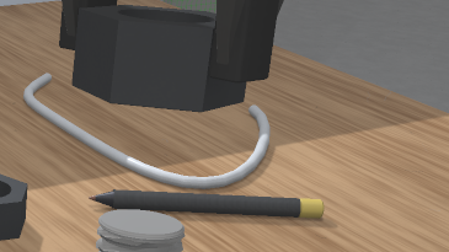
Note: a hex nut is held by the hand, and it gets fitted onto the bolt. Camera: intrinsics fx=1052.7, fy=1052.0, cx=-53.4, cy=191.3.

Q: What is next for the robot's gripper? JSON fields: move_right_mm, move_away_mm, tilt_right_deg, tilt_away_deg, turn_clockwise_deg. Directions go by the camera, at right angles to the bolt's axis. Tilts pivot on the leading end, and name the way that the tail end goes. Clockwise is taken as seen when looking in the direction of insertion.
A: {"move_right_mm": -0.1, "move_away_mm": 0.2, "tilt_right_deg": 0, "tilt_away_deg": 0, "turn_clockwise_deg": 0}
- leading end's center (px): x=156, y=94
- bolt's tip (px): x=141, y=221
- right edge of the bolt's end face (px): x=182, y=225
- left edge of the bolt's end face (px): x=101, y=216
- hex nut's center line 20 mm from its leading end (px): x=165, y=17
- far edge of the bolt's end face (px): x=142, y=210
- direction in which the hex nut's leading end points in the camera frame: [-0.06, 0.96, 0.28]
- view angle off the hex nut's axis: 80°
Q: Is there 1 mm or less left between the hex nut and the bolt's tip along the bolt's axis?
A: no
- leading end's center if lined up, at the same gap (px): x=155, y=93
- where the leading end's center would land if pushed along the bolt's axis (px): x=142, y=221
